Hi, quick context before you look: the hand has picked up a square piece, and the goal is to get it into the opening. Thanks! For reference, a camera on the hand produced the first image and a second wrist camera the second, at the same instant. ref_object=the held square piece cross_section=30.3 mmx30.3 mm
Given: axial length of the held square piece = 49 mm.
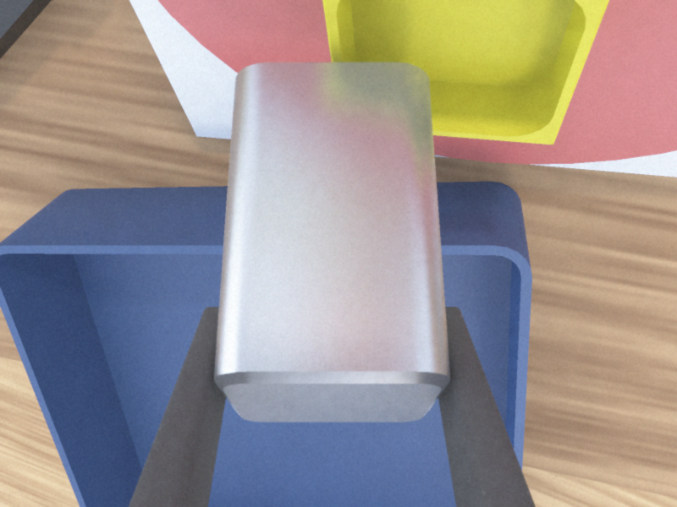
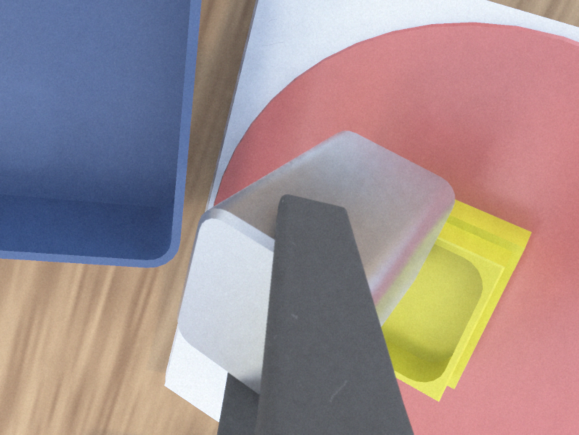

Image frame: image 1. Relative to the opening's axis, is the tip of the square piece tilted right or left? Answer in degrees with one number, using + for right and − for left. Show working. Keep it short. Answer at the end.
Tip at [332, 115]
30 mm back along its center line: [332, 279]
If it were straight, that would be at [302, 278]
The difference has a component of 29.8 px right
At about 6.51 px/mm, that's 29.8 / 6.51 = 4.6 mm
Its rear end leans asin(4.6 / 30) = 9° that way, so its tip points left
Answer: -9
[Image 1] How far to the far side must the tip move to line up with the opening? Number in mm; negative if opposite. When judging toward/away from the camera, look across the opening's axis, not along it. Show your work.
Image 1: tip at [332, 115], opening at [452, 69]
Image 2: tip at [374, 210], opening at [393, 299]
Let g be the gap along the axis, d the offset away from image 1's camera, and s the offset to the right in image 1
s ≈ -18.0 mm
In image 1 it looks 8.8 mm out along the axis: 0.78 g + 0.62 d + 0.07 s = 8.8
In image 2 it looks -16.1 mm across the axis (right is positive): -0.98 d + 0.18 s = -16.1
Solving: g = 2.5 mm, d = 13.1 mm
Answer: -13.1
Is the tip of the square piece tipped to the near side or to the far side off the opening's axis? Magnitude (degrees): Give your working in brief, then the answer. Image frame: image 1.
If it were straight, the square piece would be seen about 56° from end-on
It's seen about 55° from end-on
Its rear end leans 56 - 55 = 1° to the near side, so its tip points to the far side
Answer: far side, 1°
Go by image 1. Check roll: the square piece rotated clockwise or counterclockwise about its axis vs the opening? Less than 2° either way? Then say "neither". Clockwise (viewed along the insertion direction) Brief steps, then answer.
Across its tip, its midline runs from [250, 115] to [413, 115]
Matched to the opening, that would run from [251, 119] to [414, 111]
So it's rolled about 5° clockwise
Answer: clockwise
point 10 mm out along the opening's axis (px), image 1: [446, 124]
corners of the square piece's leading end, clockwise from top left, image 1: [240, 61], [424, 61], [405, 158], [258, 158]
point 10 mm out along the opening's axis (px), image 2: [379, 316]
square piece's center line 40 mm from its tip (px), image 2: [284, 294]
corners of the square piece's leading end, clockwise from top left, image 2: [341, 128], [457, 188], [405, 287], [304, 228]
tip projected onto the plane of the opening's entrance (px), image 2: [377, 207]
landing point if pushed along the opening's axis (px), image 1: [334, 103]
